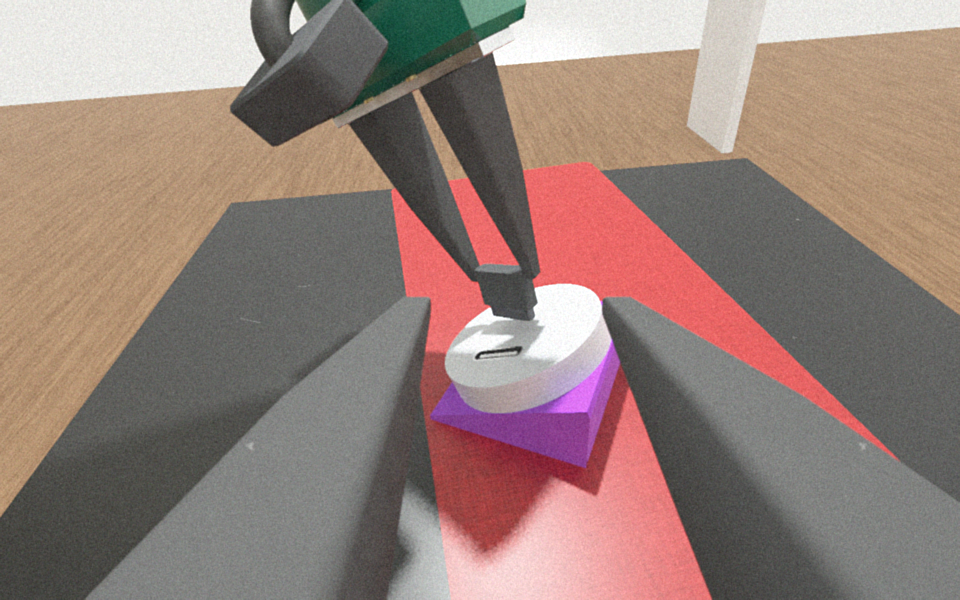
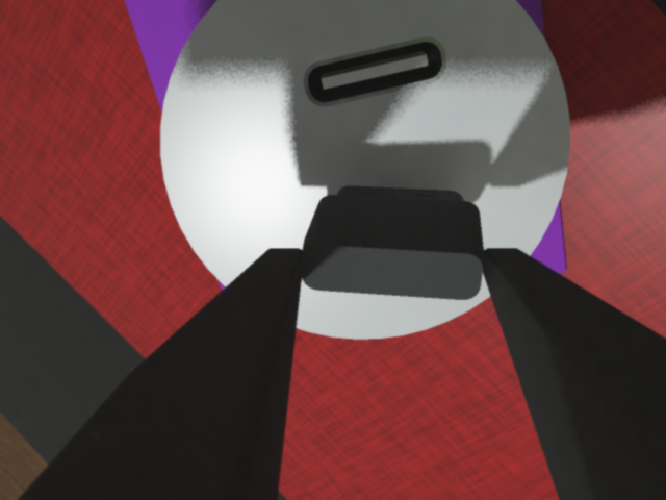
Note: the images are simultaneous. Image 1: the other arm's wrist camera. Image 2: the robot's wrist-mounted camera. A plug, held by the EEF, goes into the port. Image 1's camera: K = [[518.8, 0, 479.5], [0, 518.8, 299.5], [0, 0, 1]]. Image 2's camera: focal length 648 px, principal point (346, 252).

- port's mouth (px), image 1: (497, 353)
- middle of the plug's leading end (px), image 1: (513, 315)
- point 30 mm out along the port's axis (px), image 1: (474, 309)
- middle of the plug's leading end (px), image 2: (399, 203)
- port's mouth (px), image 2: (374, 72)
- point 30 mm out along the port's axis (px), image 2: (381, 96)
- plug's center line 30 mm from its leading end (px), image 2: (390, 269)
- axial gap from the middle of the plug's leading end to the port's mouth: 4.7 mm
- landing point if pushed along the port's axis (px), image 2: (398, 196)
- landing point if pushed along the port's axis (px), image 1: (516, 322)

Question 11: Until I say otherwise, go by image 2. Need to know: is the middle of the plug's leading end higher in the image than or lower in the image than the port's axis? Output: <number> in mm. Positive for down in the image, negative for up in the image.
29.0

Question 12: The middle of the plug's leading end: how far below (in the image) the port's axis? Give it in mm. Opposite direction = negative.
29.0

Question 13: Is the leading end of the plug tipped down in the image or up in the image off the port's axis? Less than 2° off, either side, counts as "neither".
up

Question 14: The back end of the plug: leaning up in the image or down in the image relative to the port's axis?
down

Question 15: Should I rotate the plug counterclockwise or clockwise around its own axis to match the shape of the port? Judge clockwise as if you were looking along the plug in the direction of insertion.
counterclockwise

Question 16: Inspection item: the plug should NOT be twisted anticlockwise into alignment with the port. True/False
False

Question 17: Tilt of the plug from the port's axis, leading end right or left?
right

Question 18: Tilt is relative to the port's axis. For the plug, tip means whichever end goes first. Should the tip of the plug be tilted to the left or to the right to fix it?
The tip should be tilted to the left.
